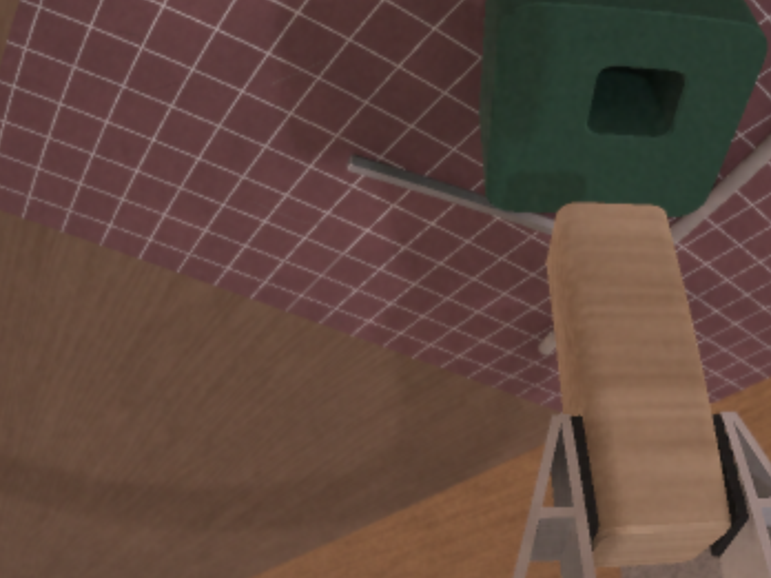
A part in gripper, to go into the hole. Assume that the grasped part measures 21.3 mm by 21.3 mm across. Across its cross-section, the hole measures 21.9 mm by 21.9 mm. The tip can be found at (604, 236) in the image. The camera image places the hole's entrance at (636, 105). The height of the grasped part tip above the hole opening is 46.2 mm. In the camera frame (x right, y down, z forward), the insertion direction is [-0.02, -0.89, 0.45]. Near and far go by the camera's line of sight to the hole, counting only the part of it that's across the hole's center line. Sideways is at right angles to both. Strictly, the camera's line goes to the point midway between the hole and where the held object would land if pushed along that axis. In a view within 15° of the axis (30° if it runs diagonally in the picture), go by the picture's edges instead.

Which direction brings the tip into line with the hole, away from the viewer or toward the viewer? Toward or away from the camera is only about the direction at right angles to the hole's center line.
Away
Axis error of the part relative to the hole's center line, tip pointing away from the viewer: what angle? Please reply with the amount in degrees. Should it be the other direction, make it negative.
0
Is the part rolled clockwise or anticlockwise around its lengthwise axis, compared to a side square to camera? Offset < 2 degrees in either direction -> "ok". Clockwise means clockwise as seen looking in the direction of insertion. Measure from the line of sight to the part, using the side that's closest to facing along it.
Clockwise
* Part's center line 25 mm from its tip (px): (623, 345)
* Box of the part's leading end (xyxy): [548, 201, 663, 267]
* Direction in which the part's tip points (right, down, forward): [-0.02, -0.89, 0.45]
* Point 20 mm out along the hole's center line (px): (652, 161)
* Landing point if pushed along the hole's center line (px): (573, 89)
